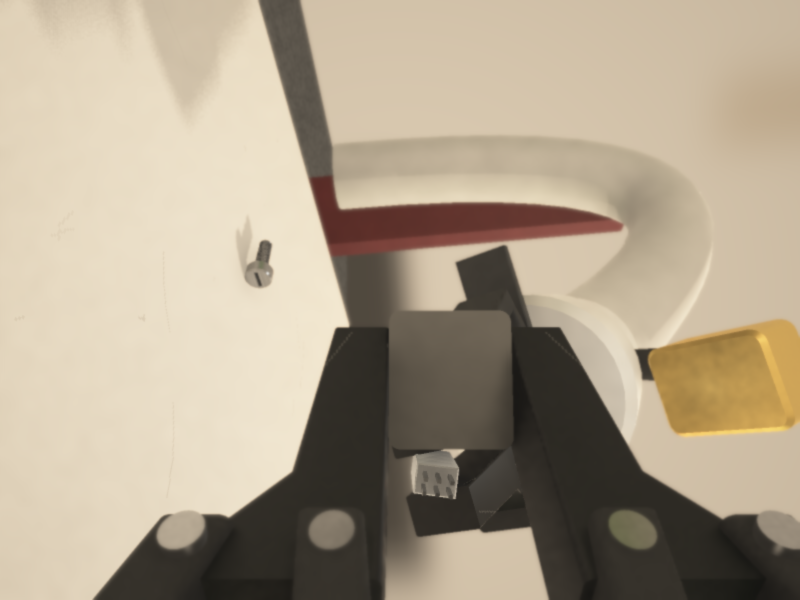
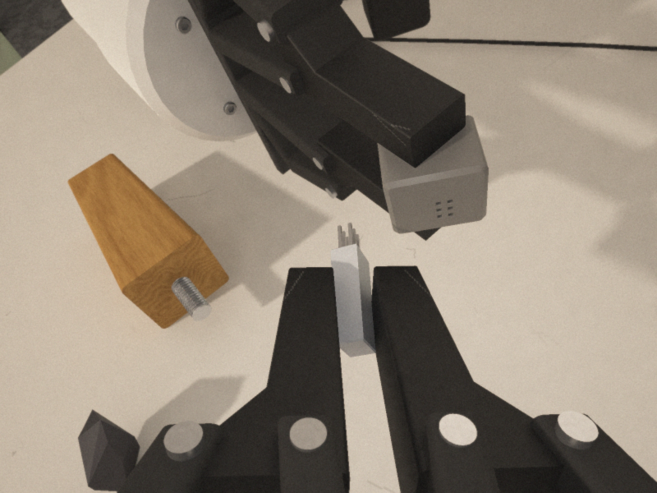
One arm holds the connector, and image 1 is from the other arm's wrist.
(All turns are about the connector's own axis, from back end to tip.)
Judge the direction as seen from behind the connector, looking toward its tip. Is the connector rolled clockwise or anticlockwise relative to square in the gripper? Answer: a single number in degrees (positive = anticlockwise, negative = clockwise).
24
